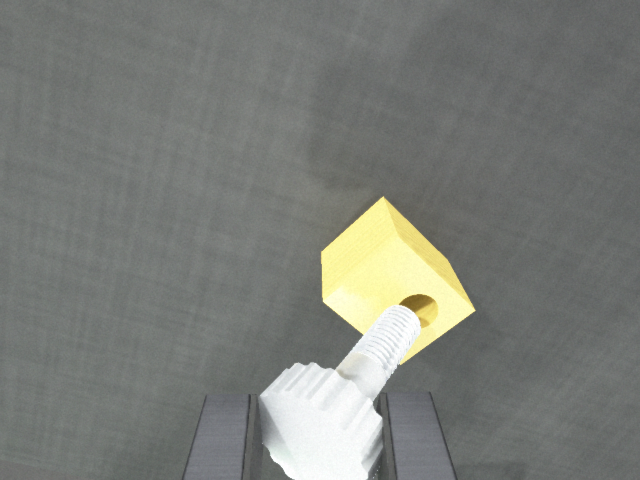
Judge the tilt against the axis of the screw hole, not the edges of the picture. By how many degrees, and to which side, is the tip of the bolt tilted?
32° to the right
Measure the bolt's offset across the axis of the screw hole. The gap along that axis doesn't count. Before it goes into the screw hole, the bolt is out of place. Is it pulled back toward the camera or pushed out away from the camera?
Pulled back
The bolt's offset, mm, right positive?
-5.0 mm
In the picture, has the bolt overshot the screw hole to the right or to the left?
It has overshot to the left.
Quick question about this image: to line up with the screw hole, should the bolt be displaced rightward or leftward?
It should be displaced rightward.
